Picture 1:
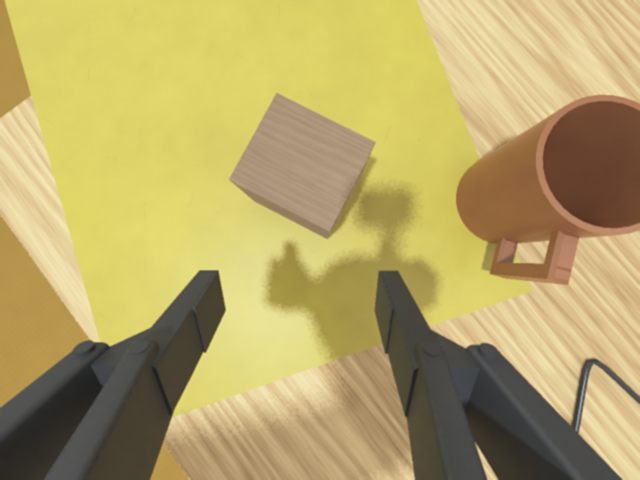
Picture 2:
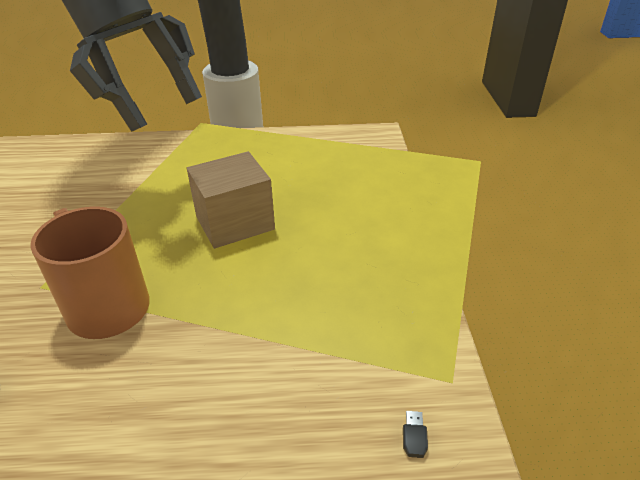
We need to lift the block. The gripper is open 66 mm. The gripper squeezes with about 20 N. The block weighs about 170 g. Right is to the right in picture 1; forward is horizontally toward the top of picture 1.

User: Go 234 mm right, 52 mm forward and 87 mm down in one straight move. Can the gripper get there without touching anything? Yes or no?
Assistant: No
